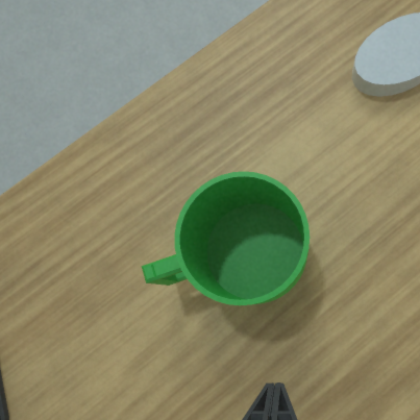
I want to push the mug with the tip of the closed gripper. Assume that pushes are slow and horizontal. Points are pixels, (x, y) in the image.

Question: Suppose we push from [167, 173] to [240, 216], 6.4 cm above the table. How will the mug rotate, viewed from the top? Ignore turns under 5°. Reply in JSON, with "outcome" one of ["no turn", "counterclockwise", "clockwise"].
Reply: {"outcome": "clockwise"}
